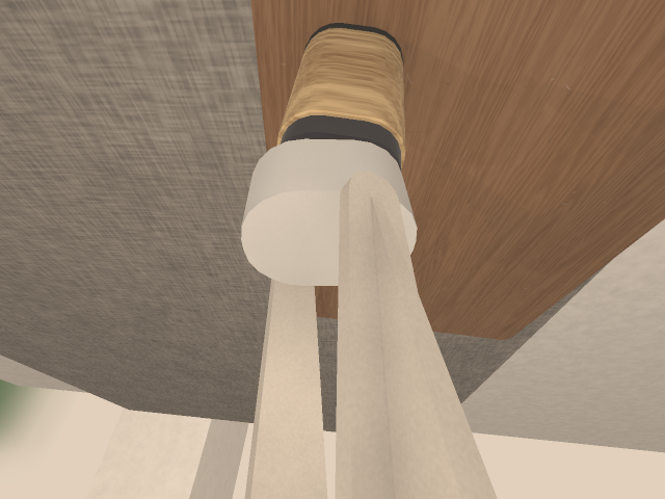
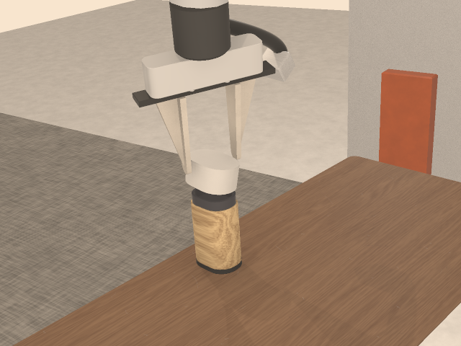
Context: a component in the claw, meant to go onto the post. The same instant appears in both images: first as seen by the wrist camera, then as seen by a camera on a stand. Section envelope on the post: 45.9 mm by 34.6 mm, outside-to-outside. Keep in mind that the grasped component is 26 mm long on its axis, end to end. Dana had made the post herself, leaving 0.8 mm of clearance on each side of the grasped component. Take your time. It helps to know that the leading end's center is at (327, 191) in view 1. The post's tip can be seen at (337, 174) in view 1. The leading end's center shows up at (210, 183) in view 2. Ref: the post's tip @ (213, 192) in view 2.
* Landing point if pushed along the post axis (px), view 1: (330, 173)

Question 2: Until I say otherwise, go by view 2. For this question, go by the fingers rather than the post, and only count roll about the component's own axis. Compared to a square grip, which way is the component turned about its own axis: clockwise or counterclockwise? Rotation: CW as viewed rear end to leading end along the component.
Counterclockwise
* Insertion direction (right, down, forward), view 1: [0.10, -0.81, 0.58]
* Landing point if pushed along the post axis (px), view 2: (211, 192)

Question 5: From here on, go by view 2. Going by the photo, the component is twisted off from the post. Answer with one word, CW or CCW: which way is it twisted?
CCW
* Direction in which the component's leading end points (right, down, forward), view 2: [-0.11, 0.91, 0.40]

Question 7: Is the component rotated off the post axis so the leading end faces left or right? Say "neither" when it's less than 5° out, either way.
Left

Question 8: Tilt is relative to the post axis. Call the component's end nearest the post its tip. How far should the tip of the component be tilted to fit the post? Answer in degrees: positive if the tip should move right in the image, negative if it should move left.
+10.3°
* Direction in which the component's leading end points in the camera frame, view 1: [-0.03, -0.73, 0.68]

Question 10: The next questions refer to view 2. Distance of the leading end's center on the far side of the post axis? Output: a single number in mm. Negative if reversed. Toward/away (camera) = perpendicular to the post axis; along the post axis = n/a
2

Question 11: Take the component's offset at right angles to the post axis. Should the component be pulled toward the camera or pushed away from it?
pulled
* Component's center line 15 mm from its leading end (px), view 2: (212, 169)
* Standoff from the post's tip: 9 mm
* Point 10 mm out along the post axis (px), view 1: (335, 193)
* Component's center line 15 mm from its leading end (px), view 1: (328, 220)
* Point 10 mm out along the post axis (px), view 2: (212, 183)

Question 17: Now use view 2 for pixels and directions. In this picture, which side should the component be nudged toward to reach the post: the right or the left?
It should be nudged toward the right.

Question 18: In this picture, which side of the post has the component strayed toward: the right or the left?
It has strayed toward the left.
